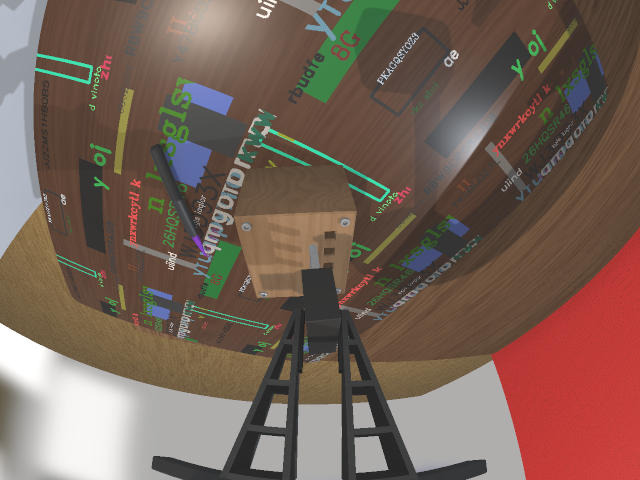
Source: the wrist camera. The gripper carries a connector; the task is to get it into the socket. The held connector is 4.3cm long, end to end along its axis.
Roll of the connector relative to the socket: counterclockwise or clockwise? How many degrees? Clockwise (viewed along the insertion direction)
1° counterclockwise

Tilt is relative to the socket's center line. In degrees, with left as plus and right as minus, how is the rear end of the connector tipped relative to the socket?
-2°

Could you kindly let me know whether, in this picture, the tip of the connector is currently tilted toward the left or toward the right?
The tip is tilted toward the left.

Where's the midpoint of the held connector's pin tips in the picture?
(313, 262)

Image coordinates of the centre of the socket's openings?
(328, 252)

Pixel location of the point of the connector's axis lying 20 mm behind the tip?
(317, 295)

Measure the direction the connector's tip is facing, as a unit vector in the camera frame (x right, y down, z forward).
[-0.11, -0.71, 0.69]

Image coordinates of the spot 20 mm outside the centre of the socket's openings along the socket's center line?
(333, 282)

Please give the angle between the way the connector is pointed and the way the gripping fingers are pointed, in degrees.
7

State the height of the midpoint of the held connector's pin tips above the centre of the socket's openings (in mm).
6.7

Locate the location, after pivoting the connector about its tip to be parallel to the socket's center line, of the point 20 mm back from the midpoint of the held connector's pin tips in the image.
(315, 295)

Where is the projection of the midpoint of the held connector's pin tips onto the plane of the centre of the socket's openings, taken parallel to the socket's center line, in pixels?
(312, 253)

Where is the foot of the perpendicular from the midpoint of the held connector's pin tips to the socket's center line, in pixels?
(330, 261)

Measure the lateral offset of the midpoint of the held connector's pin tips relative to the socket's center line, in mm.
8.8
